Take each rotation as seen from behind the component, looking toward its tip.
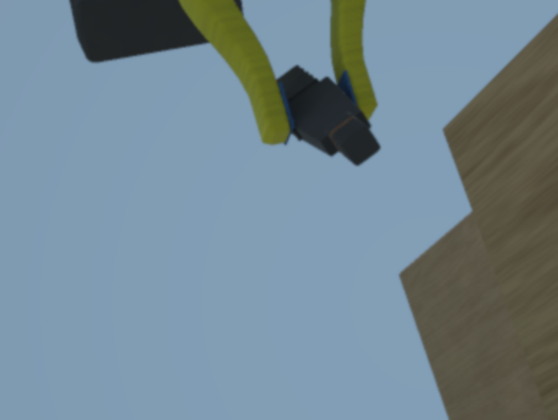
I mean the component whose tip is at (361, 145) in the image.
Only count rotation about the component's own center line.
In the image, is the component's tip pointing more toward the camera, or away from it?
toward
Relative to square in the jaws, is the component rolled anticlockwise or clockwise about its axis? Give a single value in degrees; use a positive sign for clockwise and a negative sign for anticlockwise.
+26
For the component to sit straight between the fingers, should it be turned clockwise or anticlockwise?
anticlockwise
